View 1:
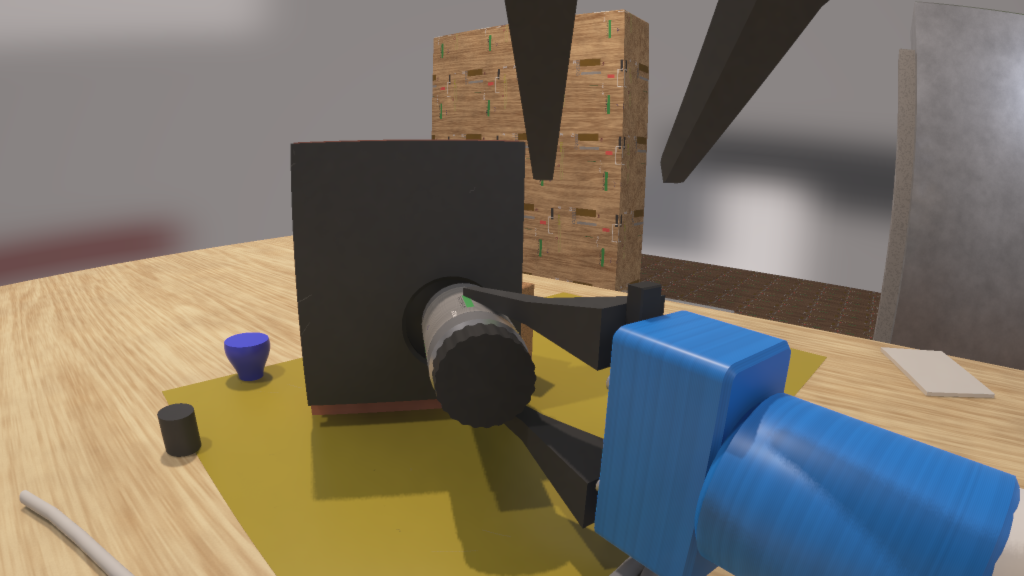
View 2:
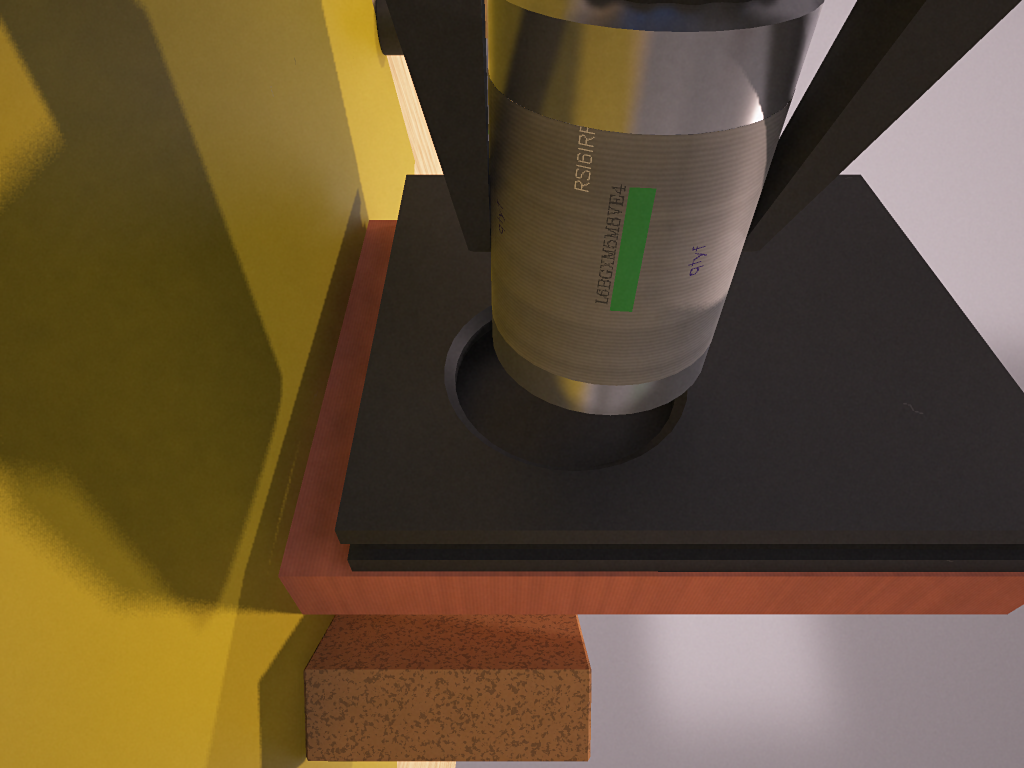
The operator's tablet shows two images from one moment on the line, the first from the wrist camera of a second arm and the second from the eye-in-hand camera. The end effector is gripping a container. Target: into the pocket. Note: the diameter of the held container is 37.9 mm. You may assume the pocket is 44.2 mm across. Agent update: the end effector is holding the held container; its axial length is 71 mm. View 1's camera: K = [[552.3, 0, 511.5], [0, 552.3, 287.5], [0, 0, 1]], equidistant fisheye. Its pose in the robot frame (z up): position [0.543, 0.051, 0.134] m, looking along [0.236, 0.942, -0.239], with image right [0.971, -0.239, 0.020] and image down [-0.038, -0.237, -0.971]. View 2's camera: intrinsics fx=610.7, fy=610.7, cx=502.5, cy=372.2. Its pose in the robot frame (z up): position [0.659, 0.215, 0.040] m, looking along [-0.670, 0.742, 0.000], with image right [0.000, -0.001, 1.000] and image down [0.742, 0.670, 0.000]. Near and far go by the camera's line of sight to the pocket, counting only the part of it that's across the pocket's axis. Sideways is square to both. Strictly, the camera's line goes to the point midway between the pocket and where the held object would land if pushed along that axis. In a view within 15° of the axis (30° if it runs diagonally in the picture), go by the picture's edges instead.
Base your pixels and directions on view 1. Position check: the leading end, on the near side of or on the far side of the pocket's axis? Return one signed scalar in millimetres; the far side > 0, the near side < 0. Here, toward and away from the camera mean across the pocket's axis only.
-2.8
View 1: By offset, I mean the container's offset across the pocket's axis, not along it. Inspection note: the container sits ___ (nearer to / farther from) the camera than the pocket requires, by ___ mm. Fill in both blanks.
Nearer to, 2.8 mm
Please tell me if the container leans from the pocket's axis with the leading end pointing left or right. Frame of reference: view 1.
right
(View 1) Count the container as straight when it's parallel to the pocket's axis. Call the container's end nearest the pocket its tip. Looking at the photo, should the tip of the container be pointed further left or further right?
It should be pointed further left.
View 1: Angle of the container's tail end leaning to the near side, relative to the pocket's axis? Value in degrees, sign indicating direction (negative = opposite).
1
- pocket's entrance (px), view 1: [451, 324]
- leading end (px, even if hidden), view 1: [462, 321]
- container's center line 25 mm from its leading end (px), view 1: [468, 339]
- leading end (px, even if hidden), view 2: [596, 342]
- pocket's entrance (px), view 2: [565, 368]
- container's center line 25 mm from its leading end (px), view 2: [614, 223]
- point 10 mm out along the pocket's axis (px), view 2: [569, 332]
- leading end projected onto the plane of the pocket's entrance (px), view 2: [590, 382]
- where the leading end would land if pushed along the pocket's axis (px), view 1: [458, 315]
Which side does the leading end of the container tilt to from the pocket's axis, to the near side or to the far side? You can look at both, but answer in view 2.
near side
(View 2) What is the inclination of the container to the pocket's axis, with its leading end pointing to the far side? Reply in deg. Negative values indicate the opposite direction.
-2
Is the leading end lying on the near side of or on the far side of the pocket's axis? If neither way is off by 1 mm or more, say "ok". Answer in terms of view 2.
near side
